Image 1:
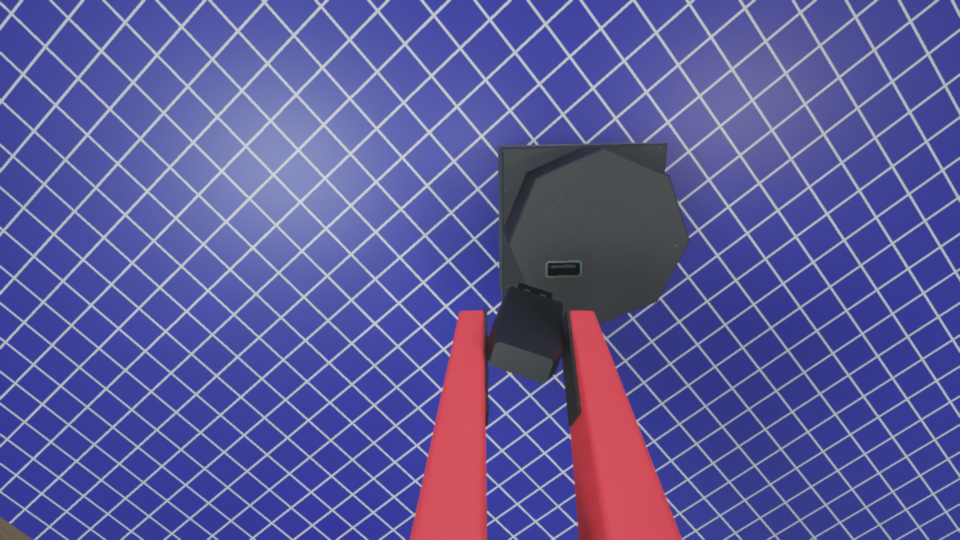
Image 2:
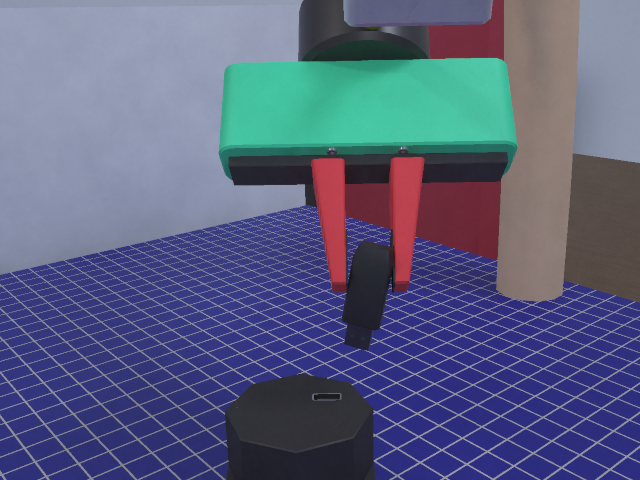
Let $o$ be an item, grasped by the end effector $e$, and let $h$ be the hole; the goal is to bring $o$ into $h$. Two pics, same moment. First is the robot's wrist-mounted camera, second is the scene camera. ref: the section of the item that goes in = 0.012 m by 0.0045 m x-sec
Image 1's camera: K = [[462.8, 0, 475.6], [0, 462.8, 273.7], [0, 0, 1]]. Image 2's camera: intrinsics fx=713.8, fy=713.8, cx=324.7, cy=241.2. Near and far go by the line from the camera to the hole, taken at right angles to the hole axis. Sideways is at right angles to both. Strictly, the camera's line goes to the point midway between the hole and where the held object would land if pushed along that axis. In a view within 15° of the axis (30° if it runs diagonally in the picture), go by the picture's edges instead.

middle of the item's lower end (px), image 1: (533,293)
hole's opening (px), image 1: (563,269)
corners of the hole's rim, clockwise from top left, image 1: (547,263), (580,262), (579,275), (547,275)
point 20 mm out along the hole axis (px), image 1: (574,284)
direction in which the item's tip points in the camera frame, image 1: [0.18, -0.28, 0.94]
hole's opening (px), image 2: (326,396)
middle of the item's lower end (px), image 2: (356,345)
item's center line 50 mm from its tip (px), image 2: (375,247)
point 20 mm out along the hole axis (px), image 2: (326,359)
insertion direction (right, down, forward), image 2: [0.02, 0.95, 0.30]
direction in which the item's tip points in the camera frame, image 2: [-0.16, 0.94, 0.31]
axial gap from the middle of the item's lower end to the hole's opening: 26.6 mm
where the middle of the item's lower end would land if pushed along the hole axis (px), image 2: (357,395)
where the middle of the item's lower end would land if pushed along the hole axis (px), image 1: (525,271)

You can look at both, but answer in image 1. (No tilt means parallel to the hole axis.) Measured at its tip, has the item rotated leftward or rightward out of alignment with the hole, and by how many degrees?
Rightward, 9°

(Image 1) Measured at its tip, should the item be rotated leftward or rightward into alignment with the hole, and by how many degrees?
Leftward, 9°

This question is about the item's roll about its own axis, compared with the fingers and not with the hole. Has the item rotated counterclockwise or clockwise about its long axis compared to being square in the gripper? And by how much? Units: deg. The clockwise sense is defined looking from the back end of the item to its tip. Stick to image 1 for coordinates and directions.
clockwise, 15°

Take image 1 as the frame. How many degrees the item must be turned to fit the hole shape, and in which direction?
17° counterclockwise

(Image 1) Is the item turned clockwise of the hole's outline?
Yes.

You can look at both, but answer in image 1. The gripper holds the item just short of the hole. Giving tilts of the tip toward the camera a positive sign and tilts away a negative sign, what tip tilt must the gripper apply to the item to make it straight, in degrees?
+5°

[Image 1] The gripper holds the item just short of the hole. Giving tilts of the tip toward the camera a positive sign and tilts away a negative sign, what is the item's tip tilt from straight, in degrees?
-5°
